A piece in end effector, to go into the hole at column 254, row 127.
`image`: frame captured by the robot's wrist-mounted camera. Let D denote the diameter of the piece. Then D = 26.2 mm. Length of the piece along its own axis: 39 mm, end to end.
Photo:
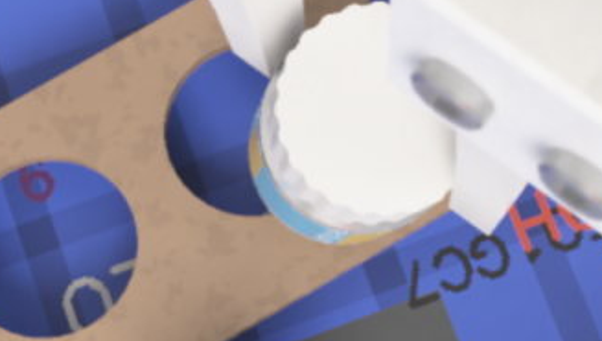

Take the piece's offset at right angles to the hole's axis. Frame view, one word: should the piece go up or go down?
up
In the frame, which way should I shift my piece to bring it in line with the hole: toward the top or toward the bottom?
top
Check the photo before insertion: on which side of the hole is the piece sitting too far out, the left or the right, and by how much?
The right, 13 mm
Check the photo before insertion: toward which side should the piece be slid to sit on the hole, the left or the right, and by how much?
The left, 13 mm
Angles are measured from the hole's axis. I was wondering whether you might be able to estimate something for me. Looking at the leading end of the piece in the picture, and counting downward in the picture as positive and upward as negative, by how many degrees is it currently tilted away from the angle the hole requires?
-6°
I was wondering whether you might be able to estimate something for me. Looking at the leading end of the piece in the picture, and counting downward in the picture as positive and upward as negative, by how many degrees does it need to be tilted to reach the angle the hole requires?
+6°
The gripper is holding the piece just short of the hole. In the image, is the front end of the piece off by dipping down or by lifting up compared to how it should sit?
up
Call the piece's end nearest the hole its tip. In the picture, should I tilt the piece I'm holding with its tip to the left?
No
